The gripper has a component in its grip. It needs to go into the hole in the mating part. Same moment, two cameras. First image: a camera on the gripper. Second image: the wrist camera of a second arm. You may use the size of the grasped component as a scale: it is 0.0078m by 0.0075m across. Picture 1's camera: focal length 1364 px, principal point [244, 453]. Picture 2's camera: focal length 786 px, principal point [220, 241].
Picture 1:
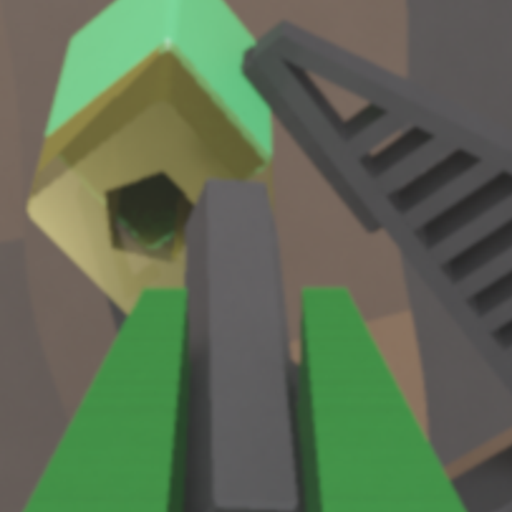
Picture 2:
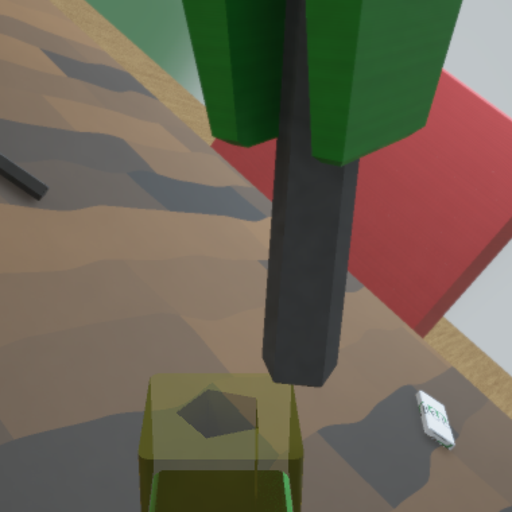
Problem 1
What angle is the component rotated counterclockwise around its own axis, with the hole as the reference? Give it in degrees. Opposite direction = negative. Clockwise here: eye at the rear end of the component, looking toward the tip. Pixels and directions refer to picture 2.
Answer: -26
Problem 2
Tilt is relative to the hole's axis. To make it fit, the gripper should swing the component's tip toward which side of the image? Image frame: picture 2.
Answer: Right
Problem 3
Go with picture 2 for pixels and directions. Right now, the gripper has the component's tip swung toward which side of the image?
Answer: Left
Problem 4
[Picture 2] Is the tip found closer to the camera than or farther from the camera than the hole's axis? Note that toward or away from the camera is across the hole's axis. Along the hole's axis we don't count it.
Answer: closer
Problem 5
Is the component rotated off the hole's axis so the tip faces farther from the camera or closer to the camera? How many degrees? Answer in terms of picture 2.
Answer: 0°
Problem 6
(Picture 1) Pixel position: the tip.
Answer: [232, 215]
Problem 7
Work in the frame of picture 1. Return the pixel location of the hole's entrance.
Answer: [151, 218]
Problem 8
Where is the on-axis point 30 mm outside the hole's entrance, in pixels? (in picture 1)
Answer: [129, 418]
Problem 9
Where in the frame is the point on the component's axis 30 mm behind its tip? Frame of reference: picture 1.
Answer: [243, 421]
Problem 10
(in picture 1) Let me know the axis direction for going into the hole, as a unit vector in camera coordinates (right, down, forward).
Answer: [0.00, -0.61, 0.79]
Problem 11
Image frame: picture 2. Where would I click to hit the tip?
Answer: [298, 369]
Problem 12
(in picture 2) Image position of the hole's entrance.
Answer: [220, 412]
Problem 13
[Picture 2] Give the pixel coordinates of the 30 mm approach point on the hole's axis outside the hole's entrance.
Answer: [220, 140]
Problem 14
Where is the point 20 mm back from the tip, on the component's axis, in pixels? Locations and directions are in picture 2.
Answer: [315, 183]
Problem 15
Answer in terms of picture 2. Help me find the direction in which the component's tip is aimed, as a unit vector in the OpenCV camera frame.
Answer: [-0.04, 0.93, 0.37]
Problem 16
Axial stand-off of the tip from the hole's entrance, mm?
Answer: 6.3 mm
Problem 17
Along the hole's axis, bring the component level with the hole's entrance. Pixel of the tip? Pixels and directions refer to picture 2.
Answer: [296, 421]
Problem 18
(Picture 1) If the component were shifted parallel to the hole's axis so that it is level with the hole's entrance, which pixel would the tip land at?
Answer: [233, 181]
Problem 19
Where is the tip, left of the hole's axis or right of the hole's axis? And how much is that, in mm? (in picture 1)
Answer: right, 7.0 mm
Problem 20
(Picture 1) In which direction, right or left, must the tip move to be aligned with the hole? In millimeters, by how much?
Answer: left, 7.0 mm
